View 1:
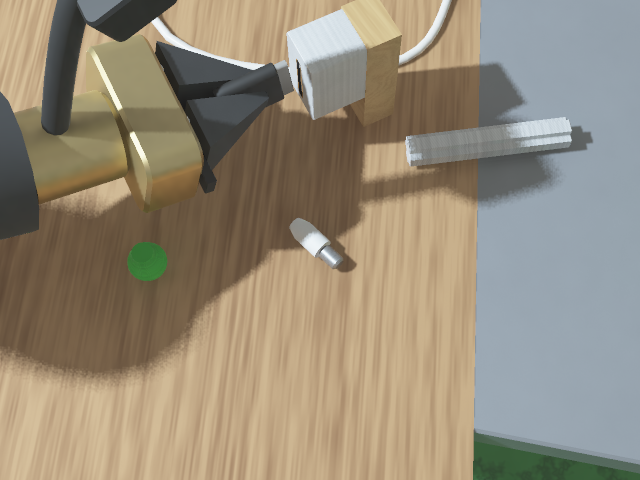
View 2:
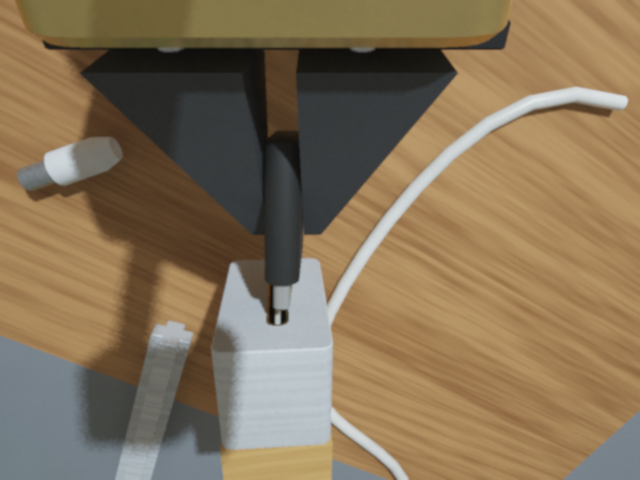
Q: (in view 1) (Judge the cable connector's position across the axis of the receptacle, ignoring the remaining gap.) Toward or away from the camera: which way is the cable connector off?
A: Toward the camera
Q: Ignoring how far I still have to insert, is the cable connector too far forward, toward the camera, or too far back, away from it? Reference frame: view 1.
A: It's too far forward.
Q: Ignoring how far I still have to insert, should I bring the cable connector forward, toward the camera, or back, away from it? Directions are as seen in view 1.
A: I should bring it back.
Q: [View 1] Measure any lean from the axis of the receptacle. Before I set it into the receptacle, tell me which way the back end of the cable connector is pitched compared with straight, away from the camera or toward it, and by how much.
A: Away from the camera by 6°
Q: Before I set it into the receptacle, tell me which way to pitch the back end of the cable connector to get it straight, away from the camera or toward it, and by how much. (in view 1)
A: Toward the camera by 6°
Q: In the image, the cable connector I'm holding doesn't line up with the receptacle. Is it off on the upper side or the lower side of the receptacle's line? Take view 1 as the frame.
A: upper
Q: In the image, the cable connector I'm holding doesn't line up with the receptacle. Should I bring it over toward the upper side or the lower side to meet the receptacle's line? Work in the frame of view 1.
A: lower
